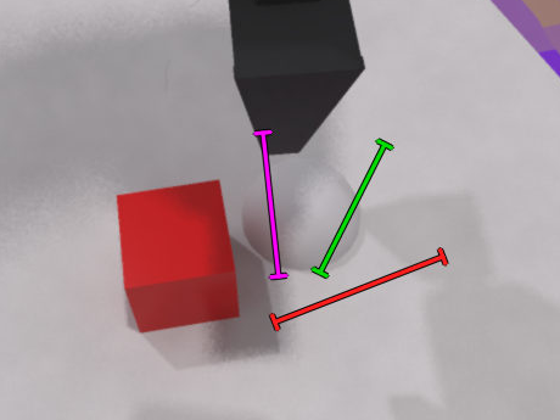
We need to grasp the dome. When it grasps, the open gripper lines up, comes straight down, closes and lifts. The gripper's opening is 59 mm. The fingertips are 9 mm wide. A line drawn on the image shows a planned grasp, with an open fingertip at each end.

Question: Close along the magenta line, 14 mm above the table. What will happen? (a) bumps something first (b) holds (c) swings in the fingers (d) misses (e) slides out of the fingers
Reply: e
